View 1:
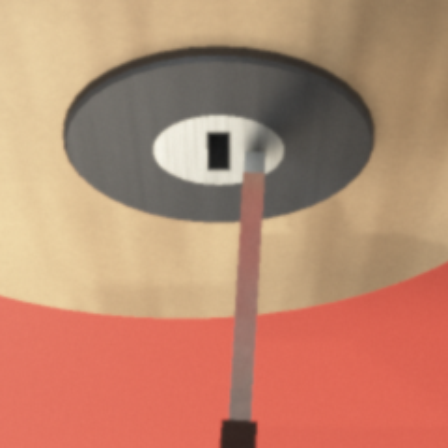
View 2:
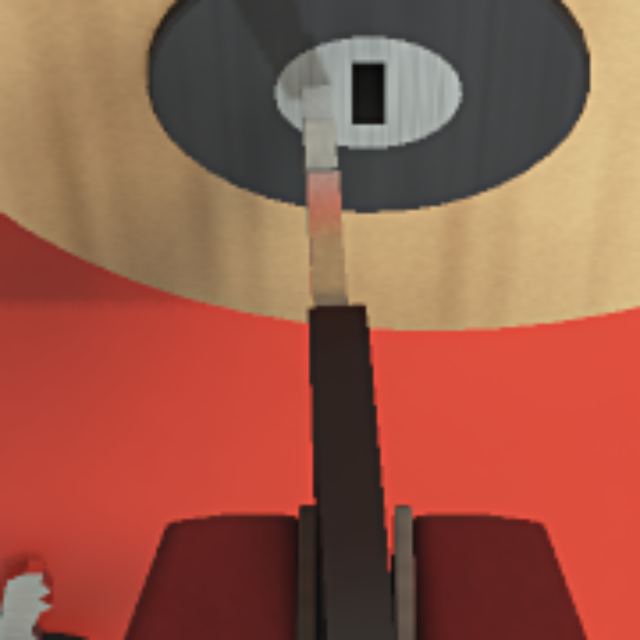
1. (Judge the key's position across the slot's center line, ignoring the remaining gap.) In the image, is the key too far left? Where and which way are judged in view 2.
Yes
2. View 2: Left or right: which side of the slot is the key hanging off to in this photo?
left
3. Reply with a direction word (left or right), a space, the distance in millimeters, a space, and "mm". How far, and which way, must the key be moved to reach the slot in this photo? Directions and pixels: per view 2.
right 4 mm
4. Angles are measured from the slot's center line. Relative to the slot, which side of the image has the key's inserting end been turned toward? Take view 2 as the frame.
Left
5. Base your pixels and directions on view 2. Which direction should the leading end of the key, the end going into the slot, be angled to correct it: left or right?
right
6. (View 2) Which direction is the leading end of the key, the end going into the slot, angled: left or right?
left
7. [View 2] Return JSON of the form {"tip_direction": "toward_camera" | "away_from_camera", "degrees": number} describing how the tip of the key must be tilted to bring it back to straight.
{"tip_direction": "toward_camera", "degrees": 12}
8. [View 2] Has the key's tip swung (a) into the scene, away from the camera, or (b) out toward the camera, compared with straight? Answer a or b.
a
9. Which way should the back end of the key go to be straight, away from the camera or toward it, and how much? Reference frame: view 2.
Away from the camera, 12 degrees.
